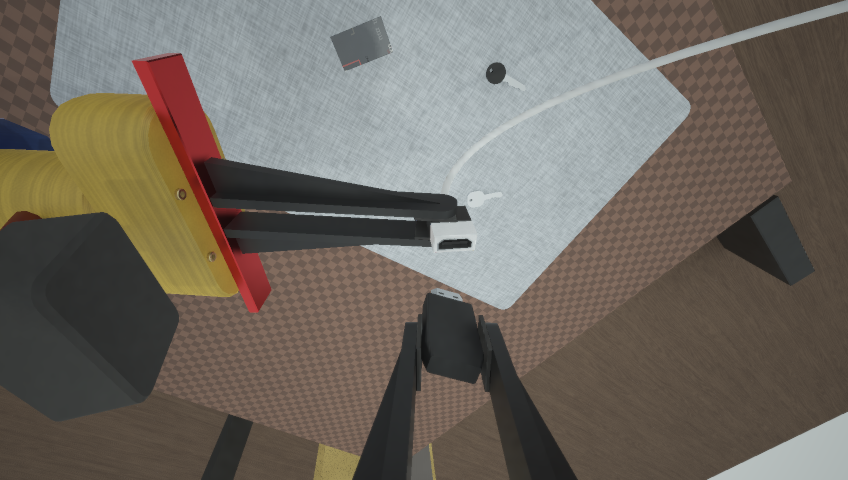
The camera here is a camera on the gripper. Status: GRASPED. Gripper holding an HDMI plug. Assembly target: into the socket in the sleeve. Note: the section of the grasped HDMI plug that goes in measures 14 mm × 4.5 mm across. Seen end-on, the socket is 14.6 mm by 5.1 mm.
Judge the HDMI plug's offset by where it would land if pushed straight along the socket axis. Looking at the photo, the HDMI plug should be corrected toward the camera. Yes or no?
Yes

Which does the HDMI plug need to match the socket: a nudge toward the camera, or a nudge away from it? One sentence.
It needs a nudge toward the camera.

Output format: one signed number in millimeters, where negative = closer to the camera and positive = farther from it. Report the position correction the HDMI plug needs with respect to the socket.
-15

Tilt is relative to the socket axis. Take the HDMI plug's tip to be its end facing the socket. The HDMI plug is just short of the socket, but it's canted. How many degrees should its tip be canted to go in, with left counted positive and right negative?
+3°

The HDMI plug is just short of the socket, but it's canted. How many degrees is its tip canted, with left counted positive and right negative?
-3°

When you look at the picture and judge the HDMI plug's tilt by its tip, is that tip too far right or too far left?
The tip is too far right.

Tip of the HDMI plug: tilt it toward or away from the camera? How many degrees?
Toward, 21°

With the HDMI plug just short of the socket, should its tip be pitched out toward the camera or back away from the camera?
Out toward the camera

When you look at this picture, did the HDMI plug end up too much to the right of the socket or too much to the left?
left

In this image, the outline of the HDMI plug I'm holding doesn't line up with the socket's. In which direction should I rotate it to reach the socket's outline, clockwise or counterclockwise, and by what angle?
Counterclockwise, 16°.

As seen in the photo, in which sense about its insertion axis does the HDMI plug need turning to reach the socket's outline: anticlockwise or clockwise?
anticlockwise

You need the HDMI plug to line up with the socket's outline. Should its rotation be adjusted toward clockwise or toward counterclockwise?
It should be adjusted toward counterclockwise.
